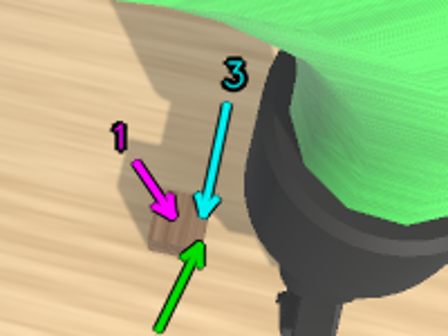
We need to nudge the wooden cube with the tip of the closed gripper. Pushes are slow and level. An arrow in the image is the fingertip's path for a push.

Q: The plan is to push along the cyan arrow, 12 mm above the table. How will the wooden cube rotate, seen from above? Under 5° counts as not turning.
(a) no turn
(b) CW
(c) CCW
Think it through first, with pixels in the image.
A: The push goes from [226, 105] to [203, 214].
In the image, it goes mostly down.
The center of mass is at [179, 225].
The push's line passes right of the center of mass.
Pushing down, right of the center of mass, turns it clockwise.
Answer: b
